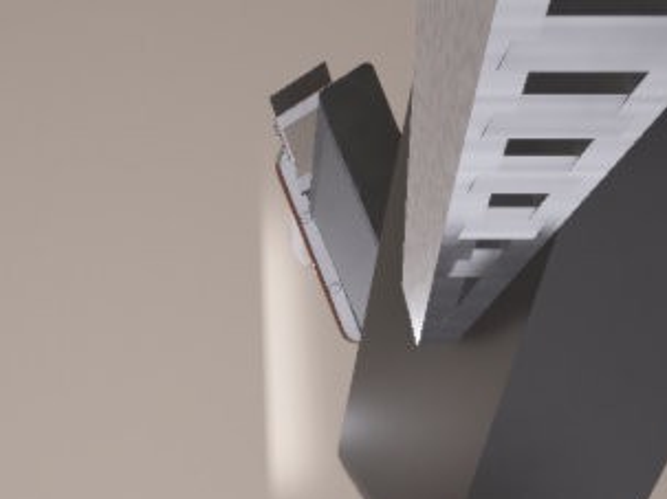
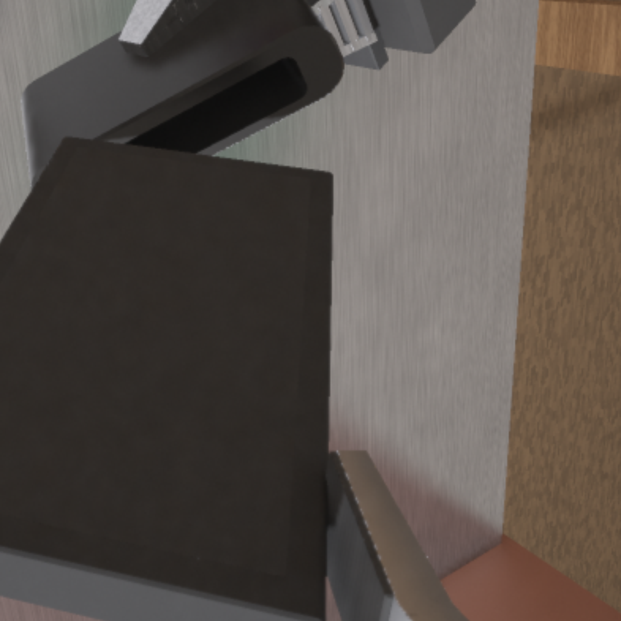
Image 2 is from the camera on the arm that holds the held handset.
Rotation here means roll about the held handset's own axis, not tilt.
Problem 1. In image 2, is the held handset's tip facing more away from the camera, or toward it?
away
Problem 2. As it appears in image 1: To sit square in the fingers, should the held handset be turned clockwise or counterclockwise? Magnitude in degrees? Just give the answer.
1° clockwise
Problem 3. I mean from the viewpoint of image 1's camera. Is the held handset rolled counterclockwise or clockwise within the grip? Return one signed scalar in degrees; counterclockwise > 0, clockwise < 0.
1
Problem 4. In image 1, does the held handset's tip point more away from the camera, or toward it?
toward
